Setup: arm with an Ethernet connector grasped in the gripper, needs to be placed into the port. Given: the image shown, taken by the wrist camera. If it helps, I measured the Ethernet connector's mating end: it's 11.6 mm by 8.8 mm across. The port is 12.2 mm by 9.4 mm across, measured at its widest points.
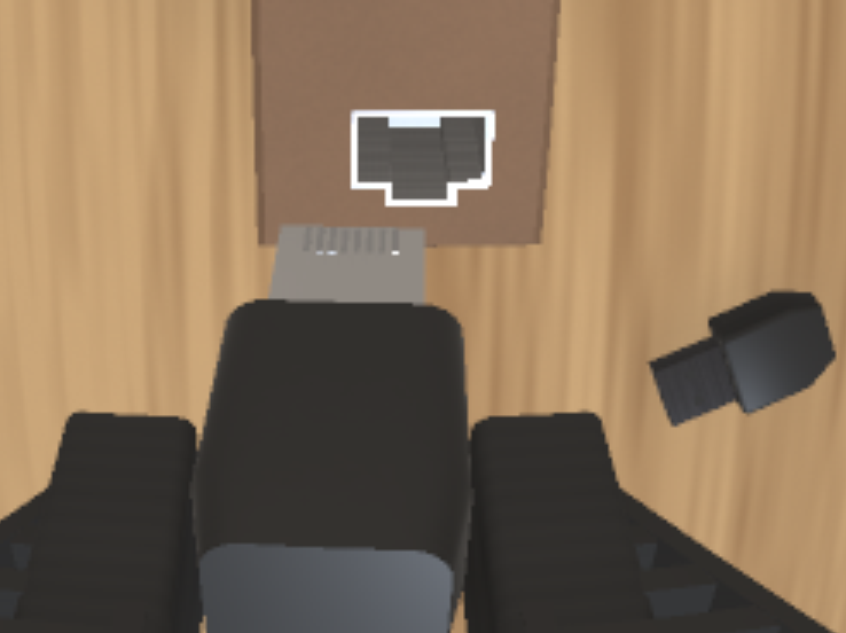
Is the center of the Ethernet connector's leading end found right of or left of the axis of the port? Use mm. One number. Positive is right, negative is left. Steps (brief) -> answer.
Leading end at [352, 257], port at [421, 149]
Gap along the axis ≈ 18.3 mm
Pushed straight in, it lands at [353, 149]
Its miss has a component of 68.7 px left
Scale that way ≈ 10.47 px/mm
Offset = 68.7 / 10.47 = 6.6 mm
=> -6.6
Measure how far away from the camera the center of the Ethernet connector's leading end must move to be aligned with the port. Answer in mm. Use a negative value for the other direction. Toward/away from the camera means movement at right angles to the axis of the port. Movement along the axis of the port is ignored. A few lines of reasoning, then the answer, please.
Leading end at [352, 257], port at [421, 149]
Gap along the axis ≈ 18.3 mm
Pushed straight in, it lands at [353, 149]
Its miss has a component of 3.8 px towards the camera
Scale that way ≈ 8.94 px/mm
Offset = 3.8 / 8.94 = 0.4 mm
=> 0.4
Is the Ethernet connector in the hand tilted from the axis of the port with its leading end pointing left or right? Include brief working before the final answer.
Leading end at [352, 257]
30 mm back along its center line: [332, 521]
If it were straight, that would be at [349, 521]
The difference has a component of 16.8 px left
At about 16.12 px/mm, that's 16.8 / 16.12 = 1.0 mm
Its tail end leans asin(1.0 / 30) = 2° that way, so its leading end points right
=> right
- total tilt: 2°
